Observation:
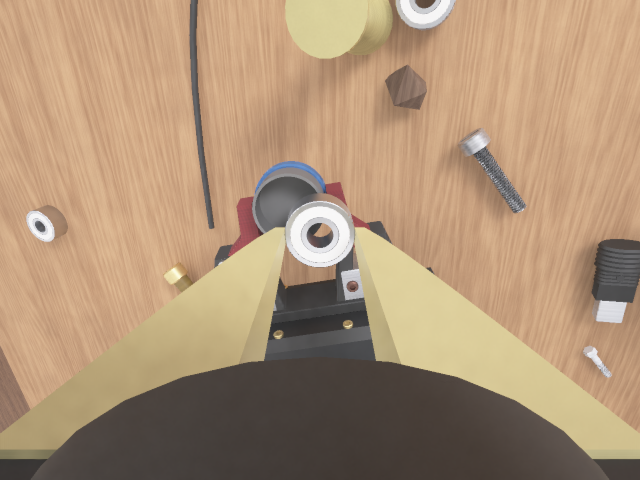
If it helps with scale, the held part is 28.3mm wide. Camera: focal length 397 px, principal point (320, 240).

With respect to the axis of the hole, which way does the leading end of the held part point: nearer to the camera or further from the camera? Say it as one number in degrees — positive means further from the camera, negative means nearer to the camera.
0

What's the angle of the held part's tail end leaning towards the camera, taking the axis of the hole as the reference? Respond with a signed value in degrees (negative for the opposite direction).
0

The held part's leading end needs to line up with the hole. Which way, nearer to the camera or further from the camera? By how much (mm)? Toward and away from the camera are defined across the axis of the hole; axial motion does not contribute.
5 mm nearer

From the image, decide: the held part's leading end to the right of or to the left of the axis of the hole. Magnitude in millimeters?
14 mm right

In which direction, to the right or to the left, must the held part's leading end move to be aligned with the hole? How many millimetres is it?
14 mm left

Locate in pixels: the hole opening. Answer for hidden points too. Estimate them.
(288, 209)

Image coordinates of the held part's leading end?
(319, 225)

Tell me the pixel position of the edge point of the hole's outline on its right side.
(321, 214)

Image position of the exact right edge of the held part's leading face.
(352, 229)

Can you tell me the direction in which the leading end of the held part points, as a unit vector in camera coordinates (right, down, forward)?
[0.00, -0.35, 0.94]

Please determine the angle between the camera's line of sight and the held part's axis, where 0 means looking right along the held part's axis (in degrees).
18

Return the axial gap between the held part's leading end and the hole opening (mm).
2

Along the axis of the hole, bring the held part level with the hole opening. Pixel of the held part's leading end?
(319, 223)

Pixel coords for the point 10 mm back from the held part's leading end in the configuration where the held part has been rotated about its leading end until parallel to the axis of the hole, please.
(319, 232)
